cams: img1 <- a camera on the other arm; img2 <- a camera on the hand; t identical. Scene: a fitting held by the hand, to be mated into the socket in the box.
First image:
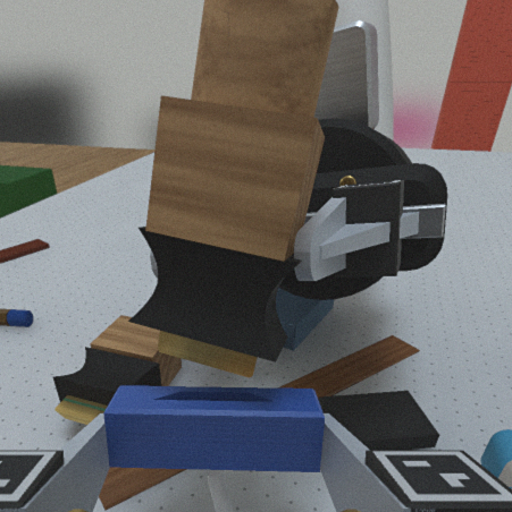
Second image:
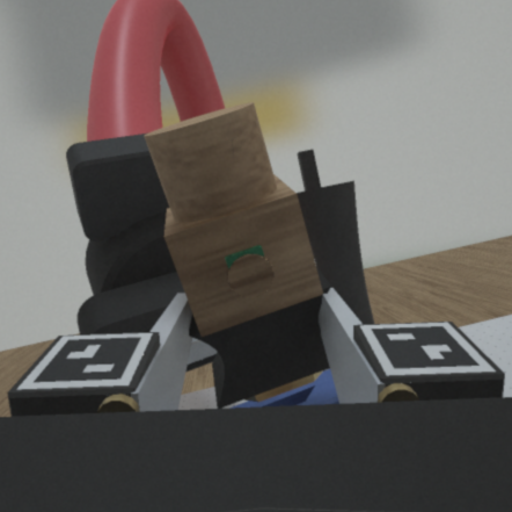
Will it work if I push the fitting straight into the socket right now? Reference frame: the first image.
Not yet. Swing the fitting's rear end 10.3° left, pivoting on its tip. Twist it 14.3° counterclockwise, as seen from its rear end. Shift the fitting 2.1 mm right and 3.7 mm to the near side. Then push it straight in.

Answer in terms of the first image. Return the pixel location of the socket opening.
(214, 396)

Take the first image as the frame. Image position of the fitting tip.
(205, 362)

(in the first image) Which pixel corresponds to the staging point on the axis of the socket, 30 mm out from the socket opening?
(213, 276)

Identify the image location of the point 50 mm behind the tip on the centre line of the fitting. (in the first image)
(244, 147)

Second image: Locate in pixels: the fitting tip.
(285, 388)

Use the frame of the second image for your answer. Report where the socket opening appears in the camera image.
(274, 407)

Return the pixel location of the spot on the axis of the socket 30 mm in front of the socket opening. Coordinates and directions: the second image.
(263, 310)

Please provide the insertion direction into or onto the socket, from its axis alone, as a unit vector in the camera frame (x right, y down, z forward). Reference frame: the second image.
[0.11, 0.97, 0.23]

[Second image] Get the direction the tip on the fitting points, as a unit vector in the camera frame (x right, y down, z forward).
[0.27, 0.92, 0.30]

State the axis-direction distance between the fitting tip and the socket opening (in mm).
7.4 mm

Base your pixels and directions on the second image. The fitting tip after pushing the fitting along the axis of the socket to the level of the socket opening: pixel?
(287, 411)

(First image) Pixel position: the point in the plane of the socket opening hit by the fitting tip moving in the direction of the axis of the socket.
(205, 389)

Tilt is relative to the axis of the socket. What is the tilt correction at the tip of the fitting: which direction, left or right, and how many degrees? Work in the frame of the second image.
Left, 9.5°
